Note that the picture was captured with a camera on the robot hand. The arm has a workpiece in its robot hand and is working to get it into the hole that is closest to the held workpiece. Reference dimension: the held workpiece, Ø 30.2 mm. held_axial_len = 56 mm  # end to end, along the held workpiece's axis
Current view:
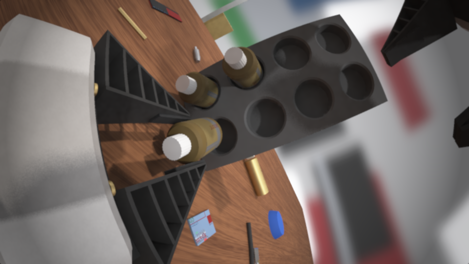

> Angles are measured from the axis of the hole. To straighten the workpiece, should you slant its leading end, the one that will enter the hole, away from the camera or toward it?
toward
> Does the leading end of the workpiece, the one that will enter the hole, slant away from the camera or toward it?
away
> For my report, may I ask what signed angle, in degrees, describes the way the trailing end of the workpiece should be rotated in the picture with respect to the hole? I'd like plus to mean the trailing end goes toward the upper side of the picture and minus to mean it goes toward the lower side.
+9°
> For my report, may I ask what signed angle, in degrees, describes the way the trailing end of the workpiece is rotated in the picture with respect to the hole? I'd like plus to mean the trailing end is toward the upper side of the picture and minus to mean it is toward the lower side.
-9°
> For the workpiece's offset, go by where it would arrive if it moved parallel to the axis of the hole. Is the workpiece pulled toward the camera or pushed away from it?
pushed
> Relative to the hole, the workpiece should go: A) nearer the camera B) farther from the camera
A
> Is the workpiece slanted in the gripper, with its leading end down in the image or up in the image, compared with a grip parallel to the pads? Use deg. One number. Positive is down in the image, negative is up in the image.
-10
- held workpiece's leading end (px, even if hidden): (207, 133)
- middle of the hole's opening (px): (218, 136)
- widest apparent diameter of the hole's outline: 36 px
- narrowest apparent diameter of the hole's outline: 33 px
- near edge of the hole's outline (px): (235, 135)
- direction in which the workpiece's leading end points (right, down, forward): [0.25, -0.16, 0.96]
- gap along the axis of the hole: 15.0 mm
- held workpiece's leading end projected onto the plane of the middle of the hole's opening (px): (214, 133)
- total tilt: 10°
